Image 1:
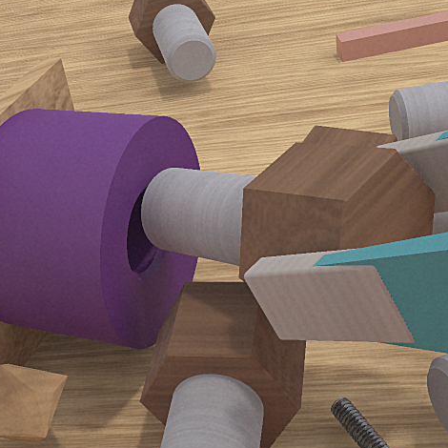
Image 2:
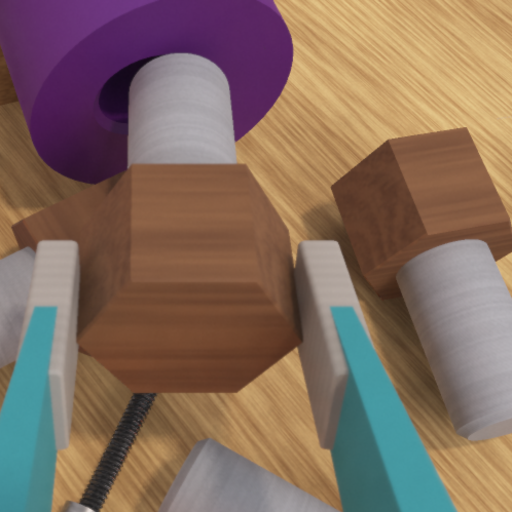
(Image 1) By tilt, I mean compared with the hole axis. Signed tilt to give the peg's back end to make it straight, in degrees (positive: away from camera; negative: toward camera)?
+21.7°
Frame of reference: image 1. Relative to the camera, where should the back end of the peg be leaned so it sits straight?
Away from the camera
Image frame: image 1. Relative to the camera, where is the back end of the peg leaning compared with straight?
Toward the camera
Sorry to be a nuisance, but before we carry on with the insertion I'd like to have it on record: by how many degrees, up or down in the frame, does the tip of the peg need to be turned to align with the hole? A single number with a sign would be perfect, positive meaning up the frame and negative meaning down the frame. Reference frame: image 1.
-2.3°
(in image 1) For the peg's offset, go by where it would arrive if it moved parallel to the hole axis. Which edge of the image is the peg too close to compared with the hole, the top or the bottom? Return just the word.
top
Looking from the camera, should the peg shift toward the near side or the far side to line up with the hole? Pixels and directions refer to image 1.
Near side
